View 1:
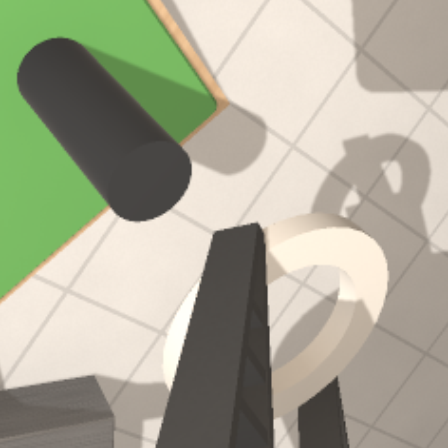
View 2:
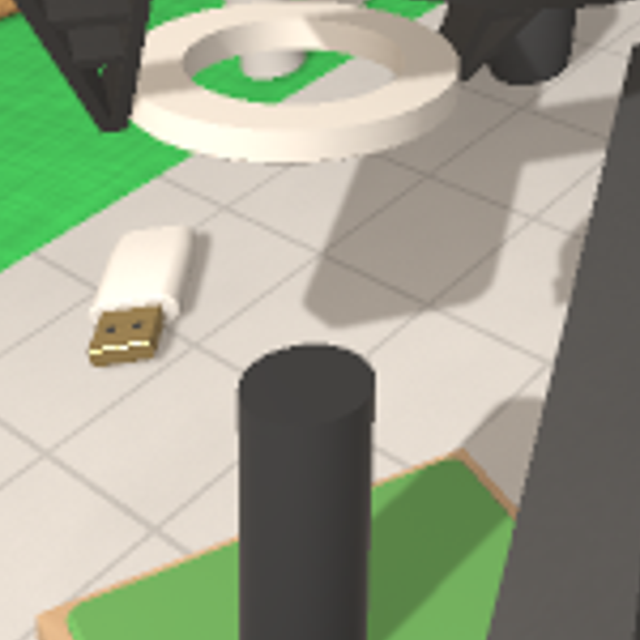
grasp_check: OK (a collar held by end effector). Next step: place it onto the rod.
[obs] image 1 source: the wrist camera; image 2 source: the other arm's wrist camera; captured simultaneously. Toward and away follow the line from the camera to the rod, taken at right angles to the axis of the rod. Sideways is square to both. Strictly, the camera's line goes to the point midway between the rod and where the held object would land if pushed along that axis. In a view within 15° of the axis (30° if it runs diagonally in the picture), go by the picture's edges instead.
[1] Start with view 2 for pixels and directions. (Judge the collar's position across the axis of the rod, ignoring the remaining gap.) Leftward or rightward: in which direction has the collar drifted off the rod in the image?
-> Leftward
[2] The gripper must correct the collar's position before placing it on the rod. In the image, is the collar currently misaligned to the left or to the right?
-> To the left
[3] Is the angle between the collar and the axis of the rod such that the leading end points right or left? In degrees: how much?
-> 0 degrees
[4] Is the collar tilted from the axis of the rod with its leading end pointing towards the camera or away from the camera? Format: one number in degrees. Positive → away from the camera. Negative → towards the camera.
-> 0
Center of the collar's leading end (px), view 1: (273, 317)
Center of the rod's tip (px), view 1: (150, 182)
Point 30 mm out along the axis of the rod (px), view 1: (230, 273)
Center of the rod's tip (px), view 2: (307, 382)
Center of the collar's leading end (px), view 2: (296, 90)
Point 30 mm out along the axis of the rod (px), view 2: (310, 187)
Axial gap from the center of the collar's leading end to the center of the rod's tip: 43.9 mm
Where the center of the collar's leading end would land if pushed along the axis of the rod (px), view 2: (293, 385)
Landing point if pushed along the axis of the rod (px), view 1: (147, 175)
